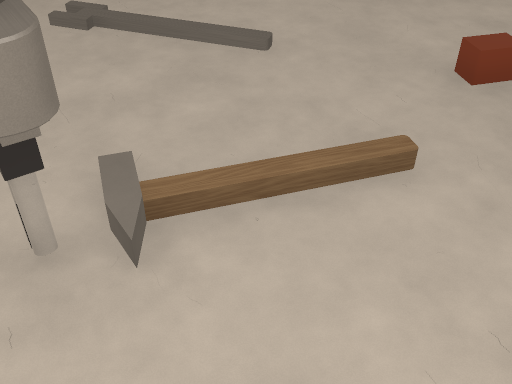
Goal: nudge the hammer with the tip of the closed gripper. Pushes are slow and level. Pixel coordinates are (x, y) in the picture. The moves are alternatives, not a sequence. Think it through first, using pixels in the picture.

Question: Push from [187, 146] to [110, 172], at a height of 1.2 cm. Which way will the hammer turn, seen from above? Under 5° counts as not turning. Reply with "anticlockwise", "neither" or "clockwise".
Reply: Center of mass: [145, 195]
Looking along the push, its line passes 4.1 cm right of the center of mass.
Pushing on the right turns it counterclockwise.
Answer: anticlockwise

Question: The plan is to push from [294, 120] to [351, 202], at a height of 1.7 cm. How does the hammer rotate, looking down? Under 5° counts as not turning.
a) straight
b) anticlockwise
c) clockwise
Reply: Center of mass: [145, 195]
Looking along the push, its line passes 13.8 cm left of the center of mass.
Pushing on the left turns it clockwise.
Answer: c

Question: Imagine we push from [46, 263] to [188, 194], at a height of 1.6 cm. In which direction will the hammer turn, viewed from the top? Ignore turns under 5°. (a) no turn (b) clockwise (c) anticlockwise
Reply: Center of mass: [145, 195]
Looking along the push, its line passes 2.3 cm right of the center of mass.
Pushing on the right turns it counterclockwise.
Answer: c

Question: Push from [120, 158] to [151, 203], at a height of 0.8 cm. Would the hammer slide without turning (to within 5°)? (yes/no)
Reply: Center of mass: [145, 195]
Looking along the push, its line passes 0.2 cm left of the center of mass.
That leaves almost no lever to turn it.
Answer: yes

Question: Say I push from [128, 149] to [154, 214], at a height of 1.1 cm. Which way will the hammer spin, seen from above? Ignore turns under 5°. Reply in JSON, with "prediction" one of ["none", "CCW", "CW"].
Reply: Center of mass: [145, 195]
Looking along the push, its line passes 0.1 cm left of the center of mass.
That leaves almost no lever to turn it.
Answer: {"prediction": "none"}
